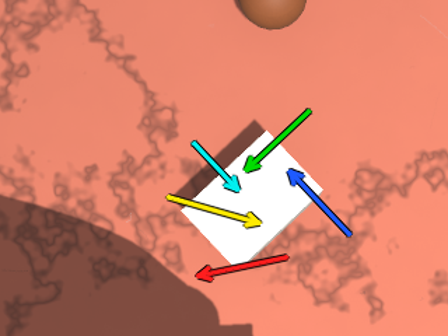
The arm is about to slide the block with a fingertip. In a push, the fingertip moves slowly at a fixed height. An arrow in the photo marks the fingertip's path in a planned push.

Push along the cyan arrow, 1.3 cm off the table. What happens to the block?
It slides along with almost no turn.
